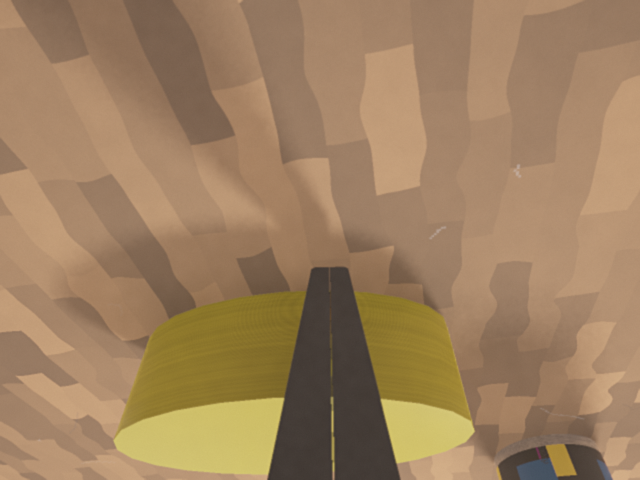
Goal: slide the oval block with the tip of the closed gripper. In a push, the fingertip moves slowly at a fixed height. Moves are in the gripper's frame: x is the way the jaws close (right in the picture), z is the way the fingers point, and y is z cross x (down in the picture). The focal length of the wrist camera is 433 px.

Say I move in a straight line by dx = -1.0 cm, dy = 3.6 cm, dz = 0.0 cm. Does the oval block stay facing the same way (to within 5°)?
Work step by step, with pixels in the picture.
The push goes from (329, 273) to (301, 345).
In the picture, it goes mostly down.
The center of mass is at (292, 385). Projected to the push's height, it's at (293, 362).
The push's line passes through the center of mass.
Pushing down, through the center of mass, slides it with almost no turn.
Answer: Yes.

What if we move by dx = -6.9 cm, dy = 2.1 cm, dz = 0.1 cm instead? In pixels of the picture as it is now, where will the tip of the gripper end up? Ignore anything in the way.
(118, 320)
